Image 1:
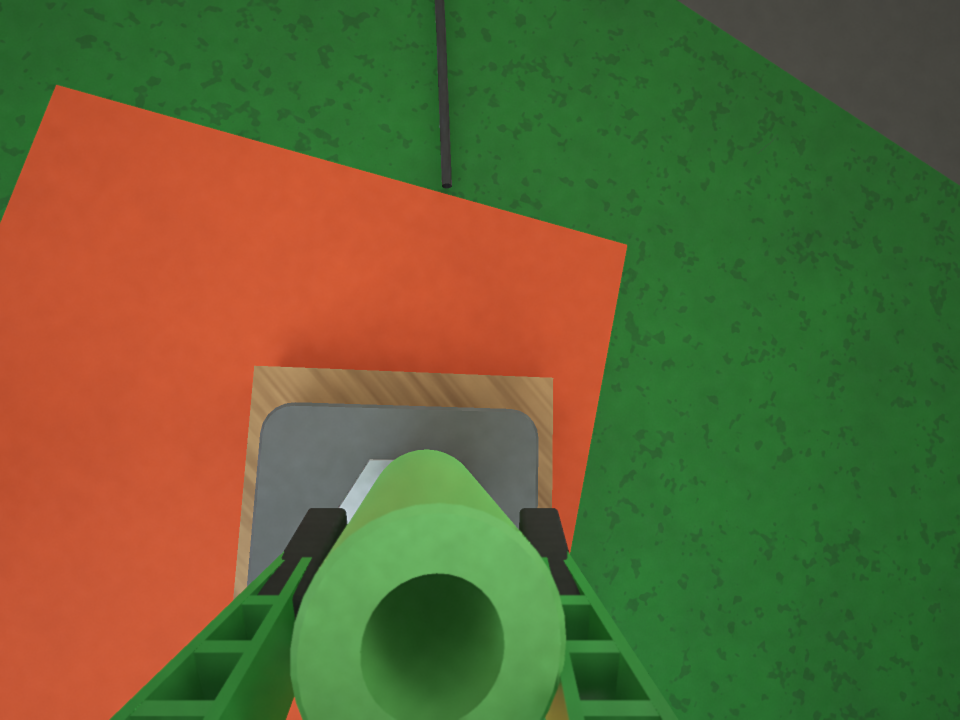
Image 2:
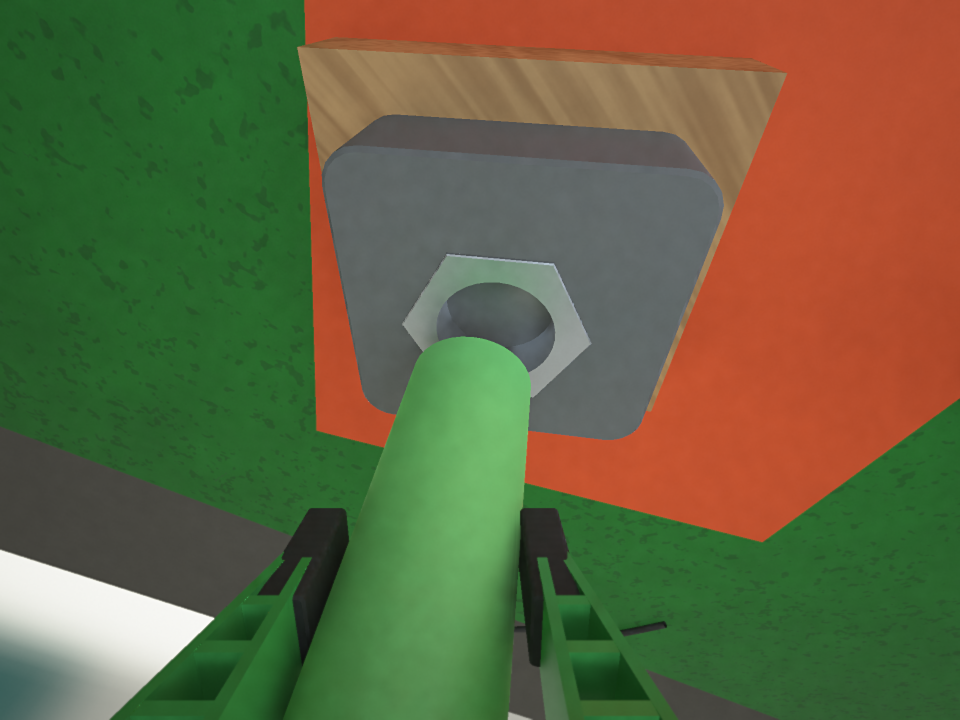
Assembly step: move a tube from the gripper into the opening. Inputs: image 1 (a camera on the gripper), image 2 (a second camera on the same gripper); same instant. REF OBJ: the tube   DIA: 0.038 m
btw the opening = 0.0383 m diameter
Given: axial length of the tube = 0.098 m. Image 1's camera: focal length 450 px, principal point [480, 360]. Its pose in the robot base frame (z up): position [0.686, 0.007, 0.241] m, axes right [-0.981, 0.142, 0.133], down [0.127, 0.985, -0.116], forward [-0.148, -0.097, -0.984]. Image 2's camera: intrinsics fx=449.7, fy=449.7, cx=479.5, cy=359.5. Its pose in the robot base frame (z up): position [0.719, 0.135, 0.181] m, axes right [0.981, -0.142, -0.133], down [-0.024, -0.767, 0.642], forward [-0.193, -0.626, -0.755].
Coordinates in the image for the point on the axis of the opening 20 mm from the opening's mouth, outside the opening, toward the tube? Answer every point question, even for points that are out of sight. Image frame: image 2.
[487, 376]
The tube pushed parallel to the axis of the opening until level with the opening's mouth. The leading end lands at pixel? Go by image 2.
[476, 361]
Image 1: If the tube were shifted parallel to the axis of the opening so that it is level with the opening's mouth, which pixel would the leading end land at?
[424, 498]
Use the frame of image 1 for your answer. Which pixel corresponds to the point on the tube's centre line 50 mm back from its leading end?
[427, 546]
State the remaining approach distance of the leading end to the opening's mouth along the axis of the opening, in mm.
11.0 mm
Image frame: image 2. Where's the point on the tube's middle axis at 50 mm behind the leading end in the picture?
[440, 527]
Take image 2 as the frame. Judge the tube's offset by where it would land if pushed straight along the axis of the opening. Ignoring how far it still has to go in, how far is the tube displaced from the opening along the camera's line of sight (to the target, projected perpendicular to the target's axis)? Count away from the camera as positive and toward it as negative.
+13.0 mm
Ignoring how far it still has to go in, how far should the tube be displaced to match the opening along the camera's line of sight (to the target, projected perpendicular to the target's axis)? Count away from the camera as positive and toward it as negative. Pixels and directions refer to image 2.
-13.0 mm
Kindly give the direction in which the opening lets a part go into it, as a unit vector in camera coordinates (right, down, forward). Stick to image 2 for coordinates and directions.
[0.13, -0.64, 0.76]
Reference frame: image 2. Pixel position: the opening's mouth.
[494, 334]
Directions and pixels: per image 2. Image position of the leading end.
[471, 383]
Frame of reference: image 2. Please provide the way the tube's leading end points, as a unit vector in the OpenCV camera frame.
[0.13, -0.64, 0.76]
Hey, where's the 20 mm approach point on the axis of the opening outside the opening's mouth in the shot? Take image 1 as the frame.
[405, 549]
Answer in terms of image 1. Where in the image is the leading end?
[424, 504]
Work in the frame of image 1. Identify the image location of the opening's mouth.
[407, 533]
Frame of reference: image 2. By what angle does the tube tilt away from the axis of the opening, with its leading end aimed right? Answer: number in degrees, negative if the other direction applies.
0
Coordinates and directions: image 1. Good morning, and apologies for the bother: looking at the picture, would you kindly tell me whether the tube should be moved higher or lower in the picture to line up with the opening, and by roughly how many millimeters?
Lower, by 12.2 mm
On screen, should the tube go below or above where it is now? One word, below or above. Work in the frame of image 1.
below
